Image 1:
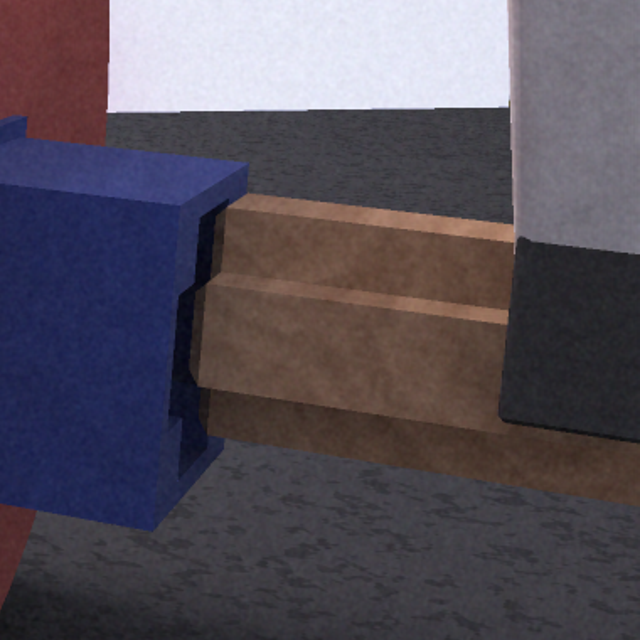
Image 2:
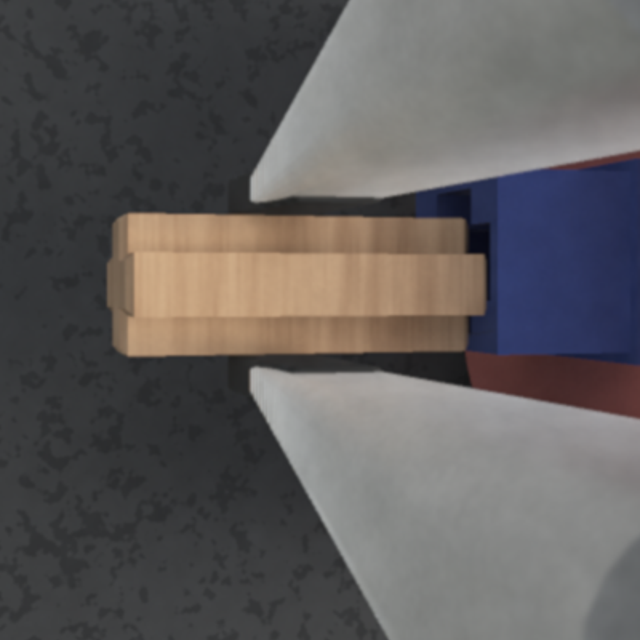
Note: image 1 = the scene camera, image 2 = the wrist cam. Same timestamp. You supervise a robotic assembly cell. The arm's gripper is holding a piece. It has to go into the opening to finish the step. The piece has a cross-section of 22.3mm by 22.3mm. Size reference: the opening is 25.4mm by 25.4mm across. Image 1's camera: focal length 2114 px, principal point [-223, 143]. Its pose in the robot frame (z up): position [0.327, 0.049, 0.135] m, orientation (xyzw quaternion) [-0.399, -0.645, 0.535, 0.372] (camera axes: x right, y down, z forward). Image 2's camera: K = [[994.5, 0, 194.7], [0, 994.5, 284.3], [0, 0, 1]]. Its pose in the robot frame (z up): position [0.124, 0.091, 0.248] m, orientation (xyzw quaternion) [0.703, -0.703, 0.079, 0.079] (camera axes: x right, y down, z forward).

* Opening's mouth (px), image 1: [203, 337]
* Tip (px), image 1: [215, 310]
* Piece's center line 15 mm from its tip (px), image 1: [372, 332]
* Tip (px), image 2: [457, 284]
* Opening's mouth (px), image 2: [453, 263]
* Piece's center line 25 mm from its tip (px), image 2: [321, 284]
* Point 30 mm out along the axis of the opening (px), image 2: [290, 262]
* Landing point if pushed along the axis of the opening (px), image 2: [458, 284]
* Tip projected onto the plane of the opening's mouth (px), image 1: [213, 310]
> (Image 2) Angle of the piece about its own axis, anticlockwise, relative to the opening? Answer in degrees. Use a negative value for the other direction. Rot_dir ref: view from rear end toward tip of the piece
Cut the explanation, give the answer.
0
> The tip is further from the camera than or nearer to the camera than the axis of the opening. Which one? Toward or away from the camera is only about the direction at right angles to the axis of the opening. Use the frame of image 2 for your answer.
Nearer
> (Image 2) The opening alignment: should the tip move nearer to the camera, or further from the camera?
Further
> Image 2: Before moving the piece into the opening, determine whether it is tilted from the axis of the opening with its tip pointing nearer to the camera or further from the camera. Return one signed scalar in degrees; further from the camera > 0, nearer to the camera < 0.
0
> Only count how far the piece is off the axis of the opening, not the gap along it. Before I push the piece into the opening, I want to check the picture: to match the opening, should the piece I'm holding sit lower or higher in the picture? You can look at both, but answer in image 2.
higher
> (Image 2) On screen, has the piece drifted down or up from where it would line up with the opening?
Down
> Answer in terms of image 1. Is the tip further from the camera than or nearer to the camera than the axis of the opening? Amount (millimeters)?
3.3 mm further
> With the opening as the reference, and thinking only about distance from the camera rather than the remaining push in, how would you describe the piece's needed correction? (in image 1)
Closer to the camera
